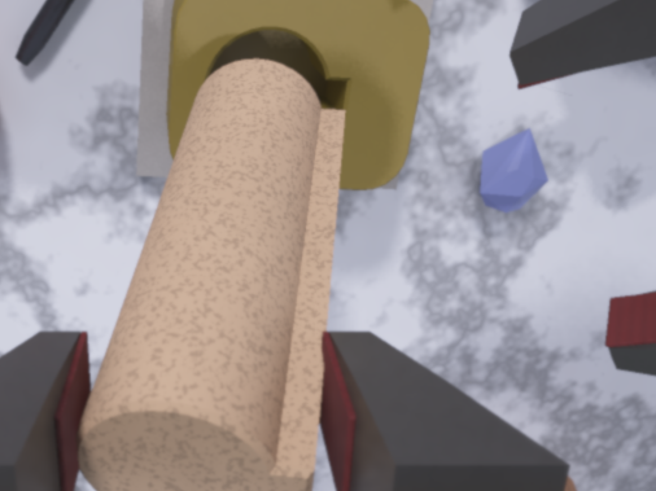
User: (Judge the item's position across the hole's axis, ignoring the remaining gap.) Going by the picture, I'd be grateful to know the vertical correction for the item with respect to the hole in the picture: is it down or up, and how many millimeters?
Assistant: Up, 1 mm

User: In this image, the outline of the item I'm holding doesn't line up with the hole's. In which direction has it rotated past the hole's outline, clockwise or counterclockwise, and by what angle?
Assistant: Counterclockwise, 5°.

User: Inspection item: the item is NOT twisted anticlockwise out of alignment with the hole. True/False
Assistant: False

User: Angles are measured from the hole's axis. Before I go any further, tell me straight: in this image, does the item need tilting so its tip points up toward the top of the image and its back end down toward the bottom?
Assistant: No

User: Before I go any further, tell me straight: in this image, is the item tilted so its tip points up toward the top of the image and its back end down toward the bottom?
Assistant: Yes

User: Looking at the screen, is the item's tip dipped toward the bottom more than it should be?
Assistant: No

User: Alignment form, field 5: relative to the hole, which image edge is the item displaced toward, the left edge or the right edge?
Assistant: Left edge

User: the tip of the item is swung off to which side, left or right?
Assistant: right

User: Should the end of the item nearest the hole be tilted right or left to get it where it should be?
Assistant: left

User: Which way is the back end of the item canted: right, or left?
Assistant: It's canted left.
